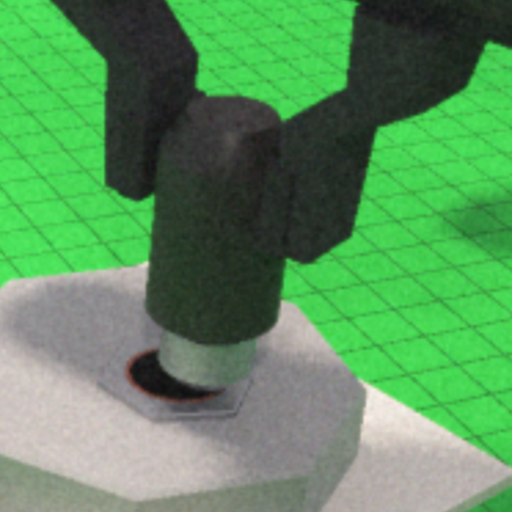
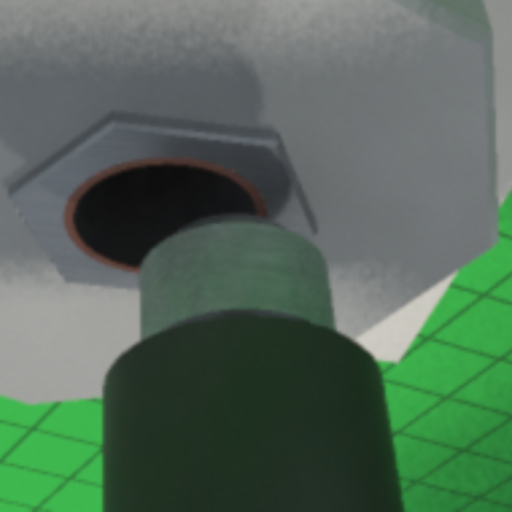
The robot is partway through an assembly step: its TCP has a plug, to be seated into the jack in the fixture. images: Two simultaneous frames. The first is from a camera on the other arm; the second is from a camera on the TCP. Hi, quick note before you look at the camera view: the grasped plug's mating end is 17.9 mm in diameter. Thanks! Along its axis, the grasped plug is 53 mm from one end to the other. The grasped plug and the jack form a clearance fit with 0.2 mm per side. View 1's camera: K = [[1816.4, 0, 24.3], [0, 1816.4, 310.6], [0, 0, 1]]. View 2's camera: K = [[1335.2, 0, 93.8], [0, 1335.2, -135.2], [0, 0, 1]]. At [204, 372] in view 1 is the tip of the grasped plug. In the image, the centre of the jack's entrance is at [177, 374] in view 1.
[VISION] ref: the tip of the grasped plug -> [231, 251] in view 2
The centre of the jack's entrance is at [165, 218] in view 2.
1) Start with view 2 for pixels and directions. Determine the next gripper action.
Shift the plug 6.3 mm left and 0.8 mm toward the camera. Then guide it straight in.
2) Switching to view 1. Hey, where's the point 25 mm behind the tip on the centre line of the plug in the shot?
[217, 255]
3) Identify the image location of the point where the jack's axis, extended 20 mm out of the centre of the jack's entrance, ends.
[186, 283]
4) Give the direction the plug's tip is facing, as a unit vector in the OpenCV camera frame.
[-0.04, 0.86, 0.51]
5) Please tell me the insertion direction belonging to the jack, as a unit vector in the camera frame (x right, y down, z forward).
[-0.04, 0.86, 0.51]
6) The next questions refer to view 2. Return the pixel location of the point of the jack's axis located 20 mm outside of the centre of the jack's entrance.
[172, 415]
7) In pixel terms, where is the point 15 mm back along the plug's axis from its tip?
[243, 400]
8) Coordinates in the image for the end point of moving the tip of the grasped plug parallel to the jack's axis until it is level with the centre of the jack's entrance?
[228, 221]
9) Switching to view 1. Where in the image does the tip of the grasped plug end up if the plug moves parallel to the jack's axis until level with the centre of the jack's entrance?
[202, 387]
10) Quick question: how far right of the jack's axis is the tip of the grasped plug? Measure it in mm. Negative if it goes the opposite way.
5.1
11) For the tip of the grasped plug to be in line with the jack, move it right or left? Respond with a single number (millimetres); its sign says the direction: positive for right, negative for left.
-5.1
